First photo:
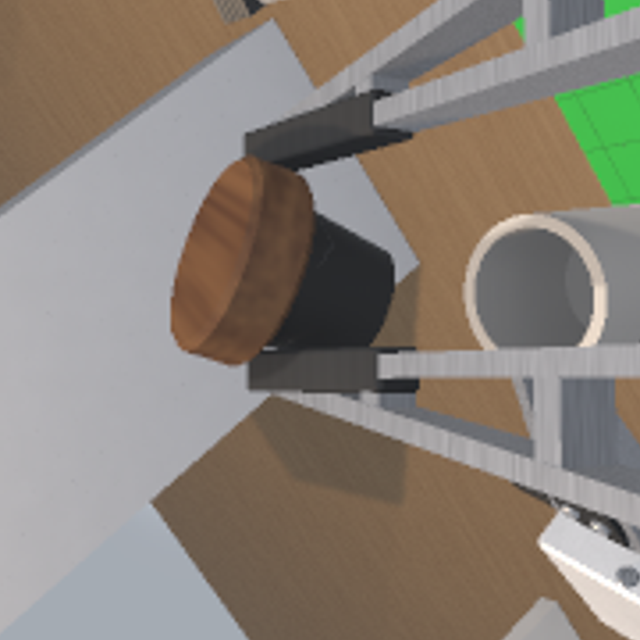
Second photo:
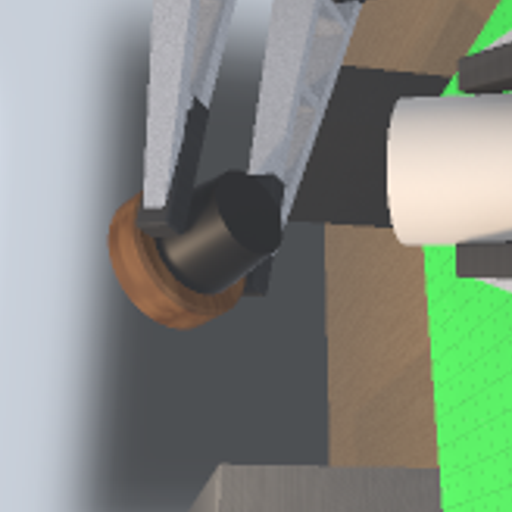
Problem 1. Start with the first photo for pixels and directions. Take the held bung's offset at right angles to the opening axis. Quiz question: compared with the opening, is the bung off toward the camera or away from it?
Away from it
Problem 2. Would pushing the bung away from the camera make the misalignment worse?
Yes
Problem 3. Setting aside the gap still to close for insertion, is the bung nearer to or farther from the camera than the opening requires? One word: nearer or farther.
farther
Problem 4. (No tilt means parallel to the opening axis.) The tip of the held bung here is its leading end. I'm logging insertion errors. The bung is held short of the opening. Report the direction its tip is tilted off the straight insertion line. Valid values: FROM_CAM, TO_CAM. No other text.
TO_CAM
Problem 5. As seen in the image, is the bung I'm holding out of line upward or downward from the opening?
upward
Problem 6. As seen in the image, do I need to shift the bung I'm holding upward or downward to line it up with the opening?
downward
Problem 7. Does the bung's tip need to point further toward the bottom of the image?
No
